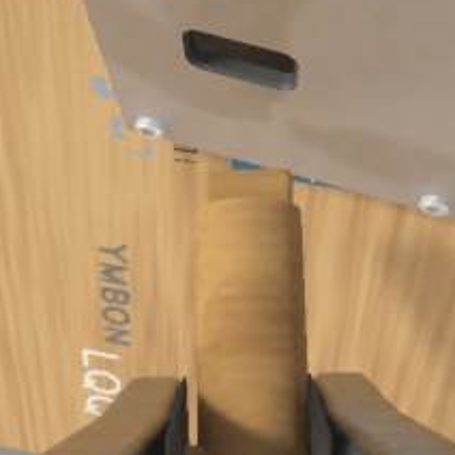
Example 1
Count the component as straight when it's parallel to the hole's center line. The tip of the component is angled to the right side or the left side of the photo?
It is angled to the left side.

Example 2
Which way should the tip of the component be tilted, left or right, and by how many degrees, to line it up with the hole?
Right, 17 degrees

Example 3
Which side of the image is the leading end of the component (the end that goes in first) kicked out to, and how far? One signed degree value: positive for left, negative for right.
17°

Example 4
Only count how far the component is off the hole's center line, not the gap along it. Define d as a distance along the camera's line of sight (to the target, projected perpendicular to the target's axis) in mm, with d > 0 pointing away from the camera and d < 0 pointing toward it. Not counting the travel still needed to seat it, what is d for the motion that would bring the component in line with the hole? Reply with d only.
-15.1

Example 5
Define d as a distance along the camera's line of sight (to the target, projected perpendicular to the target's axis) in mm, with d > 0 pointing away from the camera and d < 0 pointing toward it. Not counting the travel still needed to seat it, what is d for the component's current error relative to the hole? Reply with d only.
15.1

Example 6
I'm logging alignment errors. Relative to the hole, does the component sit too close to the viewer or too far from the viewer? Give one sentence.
It sits too far from the viewer.

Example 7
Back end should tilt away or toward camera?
away

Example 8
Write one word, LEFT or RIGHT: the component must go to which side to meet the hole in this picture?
LEFT

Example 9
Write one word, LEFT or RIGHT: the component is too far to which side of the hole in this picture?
RIGHT

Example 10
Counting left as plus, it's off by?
-5.7 mm
